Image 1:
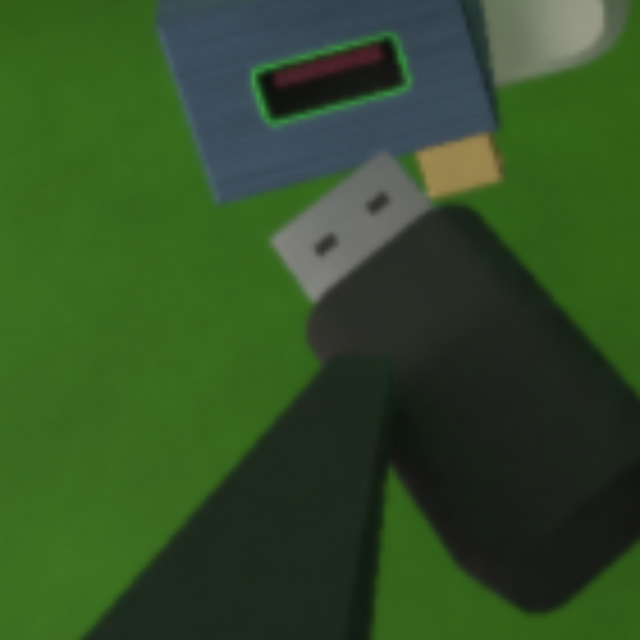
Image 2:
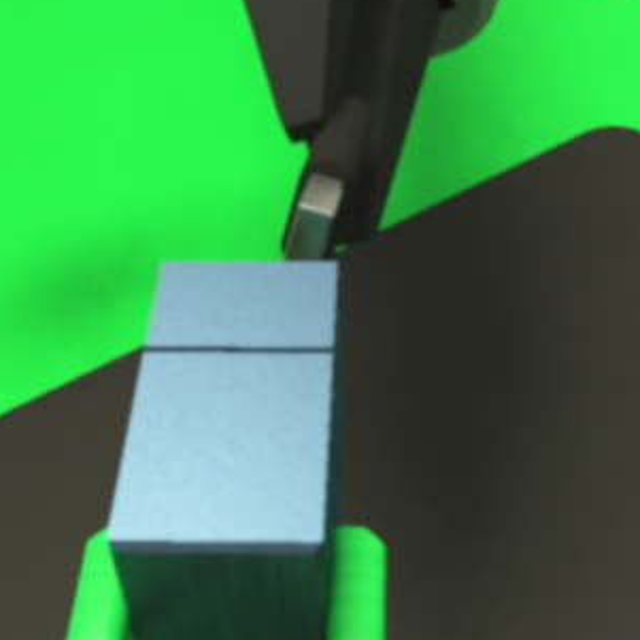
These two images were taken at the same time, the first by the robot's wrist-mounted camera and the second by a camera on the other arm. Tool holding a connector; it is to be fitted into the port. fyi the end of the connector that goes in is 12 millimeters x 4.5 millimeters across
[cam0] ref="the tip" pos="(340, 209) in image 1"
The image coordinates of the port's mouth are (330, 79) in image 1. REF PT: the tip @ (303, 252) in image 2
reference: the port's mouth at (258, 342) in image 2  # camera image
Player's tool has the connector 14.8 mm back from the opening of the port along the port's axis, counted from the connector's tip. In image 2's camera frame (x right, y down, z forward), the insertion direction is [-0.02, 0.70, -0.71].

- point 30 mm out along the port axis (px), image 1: (332, 264)
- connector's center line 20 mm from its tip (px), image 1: (434, 331)
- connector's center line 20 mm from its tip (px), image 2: (323, 196)
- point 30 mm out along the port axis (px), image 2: (277, 177)
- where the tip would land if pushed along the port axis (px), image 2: (296, 340)
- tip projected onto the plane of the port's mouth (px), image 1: (339, 122)

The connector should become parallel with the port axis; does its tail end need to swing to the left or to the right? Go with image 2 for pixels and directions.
left

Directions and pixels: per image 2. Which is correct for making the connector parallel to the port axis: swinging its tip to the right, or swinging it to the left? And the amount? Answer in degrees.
6° right

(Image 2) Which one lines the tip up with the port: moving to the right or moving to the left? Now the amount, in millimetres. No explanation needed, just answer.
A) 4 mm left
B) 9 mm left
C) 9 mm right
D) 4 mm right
A

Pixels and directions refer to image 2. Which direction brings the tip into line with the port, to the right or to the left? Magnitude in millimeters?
4 mm left

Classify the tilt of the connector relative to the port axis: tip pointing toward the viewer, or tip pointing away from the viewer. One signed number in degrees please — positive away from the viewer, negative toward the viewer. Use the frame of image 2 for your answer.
-19

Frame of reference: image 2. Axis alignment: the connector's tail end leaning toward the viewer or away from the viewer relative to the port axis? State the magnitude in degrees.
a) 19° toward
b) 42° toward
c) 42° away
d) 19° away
d

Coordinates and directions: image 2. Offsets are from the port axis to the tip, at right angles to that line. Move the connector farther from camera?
Yes

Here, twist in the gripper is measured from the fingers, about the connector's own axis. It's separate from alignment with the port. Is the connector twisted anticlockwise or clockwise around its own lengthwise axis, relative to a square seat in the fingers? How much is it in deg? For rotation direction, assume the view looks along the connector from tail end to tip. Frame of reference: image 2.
32° anticlockwise

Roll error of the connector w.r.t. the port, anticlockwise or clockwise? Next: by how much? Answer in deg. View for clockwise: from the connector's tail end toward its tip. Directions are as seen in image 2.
16° anticlockwise
